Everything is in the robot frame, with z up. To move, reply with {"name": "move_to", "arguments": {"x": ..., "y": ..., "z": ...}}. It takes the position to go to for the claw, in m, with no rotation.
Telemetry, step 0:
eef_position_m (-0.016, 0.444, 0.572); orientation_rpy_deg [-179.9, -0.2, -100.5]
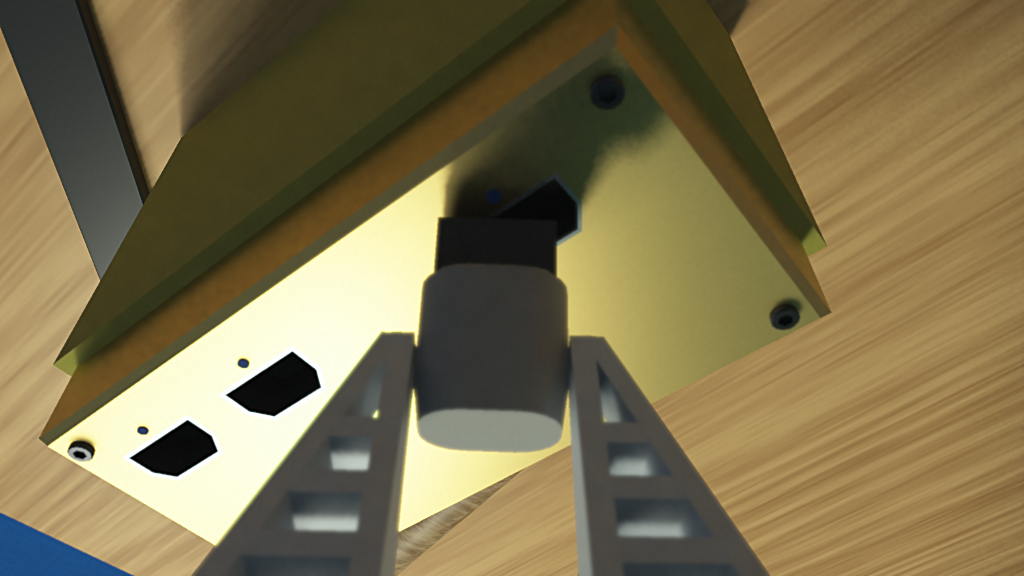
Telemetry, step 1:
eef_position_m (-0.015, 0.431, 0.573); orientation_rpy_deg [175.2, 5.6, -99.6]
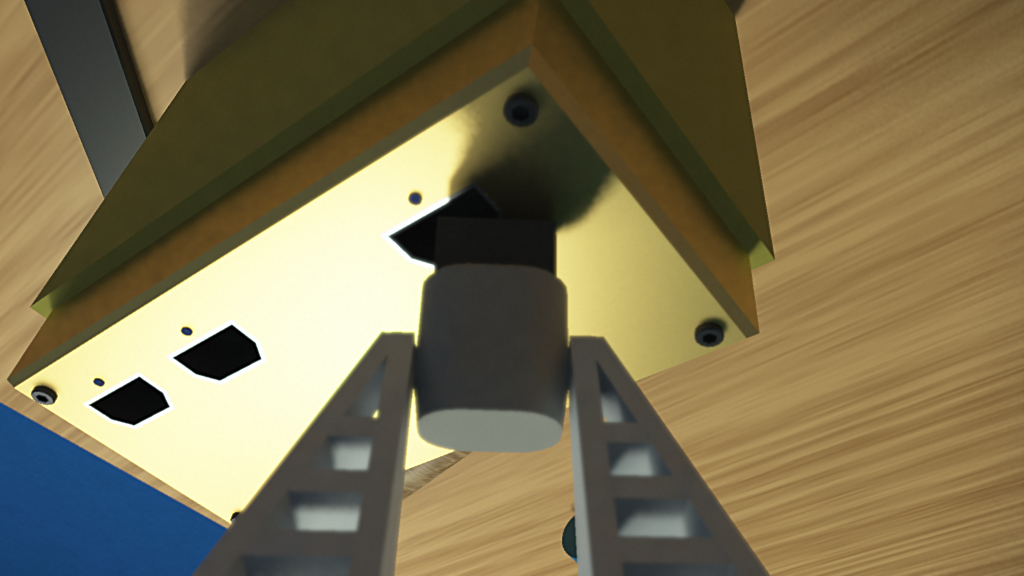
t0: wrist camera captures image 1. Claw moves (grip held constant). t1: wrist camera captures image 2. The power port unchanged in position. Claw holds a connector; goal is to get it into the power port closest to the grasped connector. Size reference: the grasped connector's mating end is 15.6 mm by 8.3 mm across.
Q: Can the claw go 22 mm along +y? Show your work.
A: Now at (-0.015, 0.431, 0.573)
Move by (0.000, 0.022, 0.000)
x: -0.015 + 0.000 = -0.015
y: 0.431 + 0.022 = 0.453
z: 0.573 + 0.000 = 0.573
=> {"name": "move_to", "arguments": {"x": -0.015, "y": 0.453, "z": 0.573}}
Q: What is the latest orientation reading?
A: [175.2, 5.6, -99.6]
